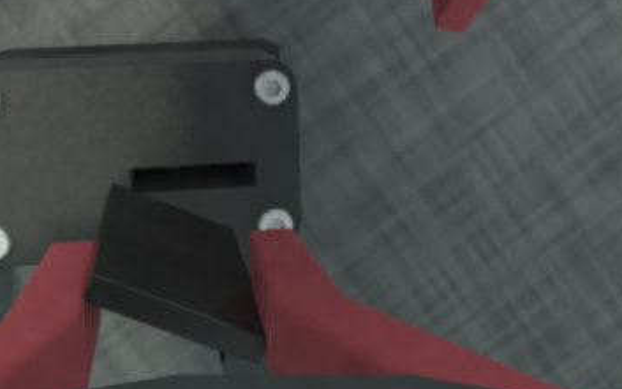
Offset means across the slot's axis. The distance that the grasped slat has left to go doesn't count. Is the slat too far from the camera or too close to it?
Too far from the camera, by 3.2 mm.

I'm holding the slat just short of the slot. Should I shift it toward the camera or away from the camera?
I should shift it toward the camera.

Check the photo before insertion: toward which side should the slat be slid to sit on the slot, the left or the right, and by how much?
The right, 5.1 mm

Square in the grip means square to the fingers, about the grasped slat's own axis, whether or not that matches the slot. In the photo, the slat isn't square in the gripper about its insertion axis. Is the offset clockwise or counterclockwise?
Clockwise

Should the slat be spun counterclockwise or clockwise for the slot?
Counterclockwise
